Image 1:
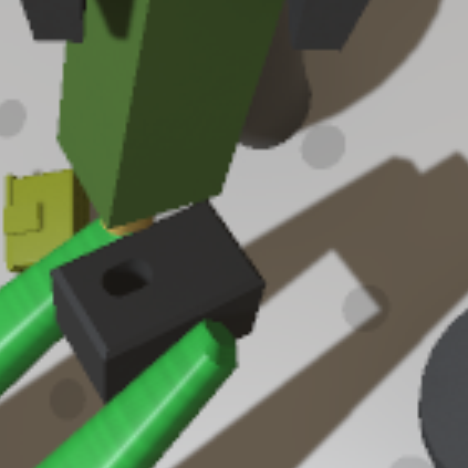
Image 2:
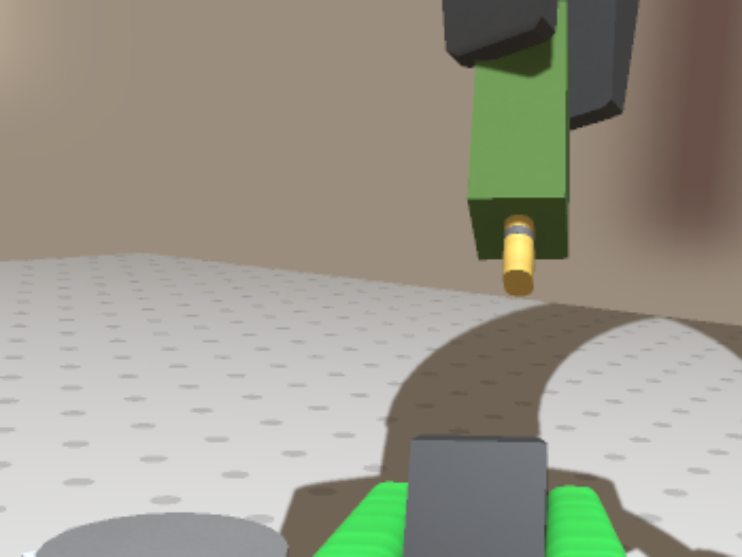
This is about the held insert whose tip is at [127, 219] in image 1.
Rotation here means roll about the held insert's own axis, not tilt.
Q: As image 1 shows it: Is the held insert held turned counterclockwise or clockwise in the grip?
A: counterclockwise
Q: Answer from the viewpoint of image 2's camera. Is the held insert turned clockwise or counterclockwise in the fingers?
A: clockwise
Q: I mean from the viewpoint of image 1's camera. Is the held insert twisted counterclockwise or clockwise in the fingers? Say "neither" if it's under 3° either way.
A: counterclockwise
